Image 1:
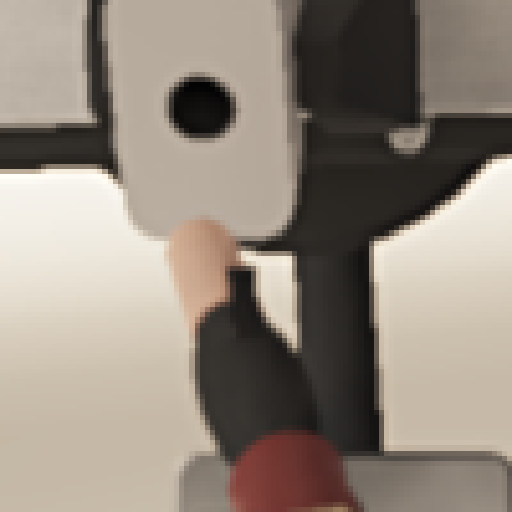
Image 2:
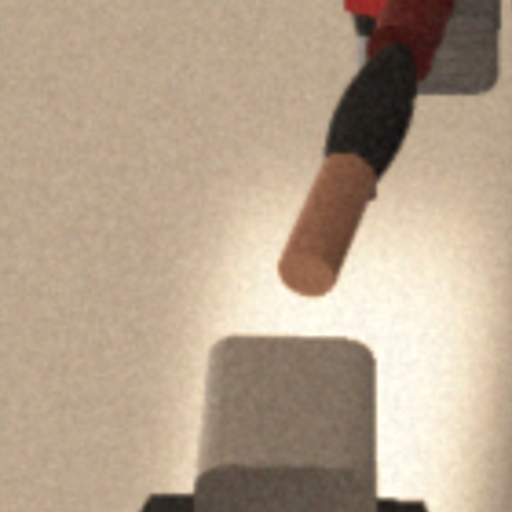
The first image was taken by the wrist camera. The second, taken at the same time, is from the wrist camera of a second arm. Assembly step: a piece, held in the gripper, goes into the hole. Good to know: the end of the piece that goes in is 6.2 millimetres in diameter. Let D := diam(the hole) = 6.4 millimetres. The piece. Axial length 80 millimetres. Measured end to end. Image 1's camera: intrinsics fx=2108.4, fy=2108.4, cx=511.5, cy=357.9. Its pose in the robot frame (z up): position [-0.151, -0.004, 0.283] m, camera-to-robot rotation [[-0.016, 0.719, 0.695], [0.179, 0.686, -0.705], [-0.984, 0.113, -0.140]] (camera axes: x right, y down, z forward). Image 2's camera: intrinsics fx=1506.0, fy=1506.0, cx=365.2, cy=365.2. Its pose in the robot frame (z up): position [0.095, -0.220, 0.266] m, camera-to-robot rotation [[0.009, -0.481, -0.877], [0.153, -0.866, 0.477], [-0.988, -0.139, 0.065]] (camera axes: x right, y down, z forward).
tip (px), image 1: (200, 250)
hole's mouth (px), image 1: (201, 108)
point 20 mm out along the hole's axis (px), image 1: (176, 190)
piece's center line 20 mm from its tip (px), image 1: (239, 353)
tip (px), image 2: (306, 275)
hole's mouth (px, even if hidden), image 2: (293, 434)
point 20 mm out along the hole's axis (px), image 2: (299, 297)
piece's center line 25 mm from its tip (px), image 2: (367, 131)
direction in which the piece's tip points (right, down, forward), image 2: [-0.24, 0.68, -0.69]
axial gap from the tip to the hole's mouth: 14.5 mm
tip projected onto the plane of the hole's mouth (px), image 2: (301, 376)
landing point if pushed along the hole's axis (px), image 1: (216, 187)
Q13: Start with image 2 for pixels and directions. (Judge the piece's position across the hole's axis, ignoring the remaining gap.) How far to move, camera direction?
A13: 7.7 mm away from the camera.
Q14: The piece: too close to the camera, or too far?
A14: Too close
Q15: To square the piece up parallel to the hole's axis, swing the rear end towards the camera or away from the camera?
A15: away
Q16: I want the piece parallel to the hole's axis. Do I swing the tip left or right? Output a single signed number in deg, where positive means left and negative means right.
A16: -14
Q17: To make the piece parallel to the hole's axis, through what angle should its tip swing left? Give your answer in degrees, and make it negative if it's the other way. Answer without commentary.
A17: -14
